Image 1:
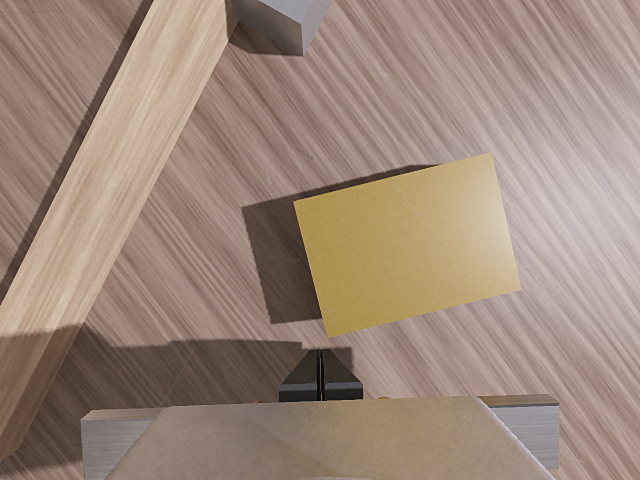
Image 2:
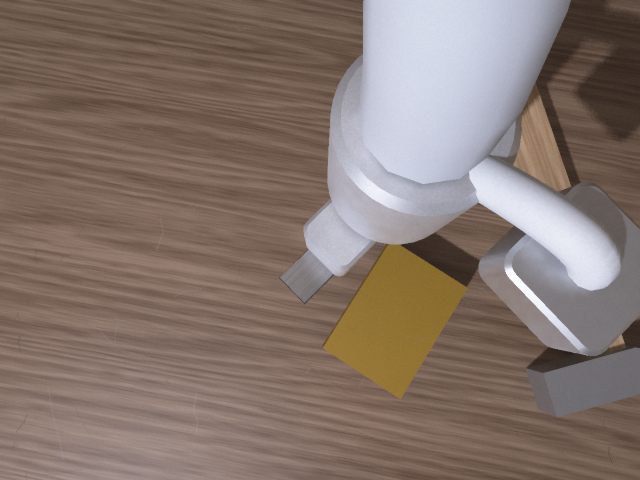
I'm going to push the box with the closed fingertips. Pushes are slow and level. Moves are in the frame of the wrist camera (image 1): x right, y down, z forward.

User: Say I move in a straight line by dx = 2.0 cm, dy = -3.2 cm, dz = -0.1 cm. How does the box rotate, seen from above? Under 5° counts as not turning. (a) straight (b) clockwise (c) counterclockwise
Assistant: b

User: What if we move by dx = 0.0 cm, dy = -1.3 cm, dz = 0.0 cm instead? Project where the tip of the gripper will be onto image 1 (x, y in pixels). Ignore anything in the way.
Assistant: [320, 338]
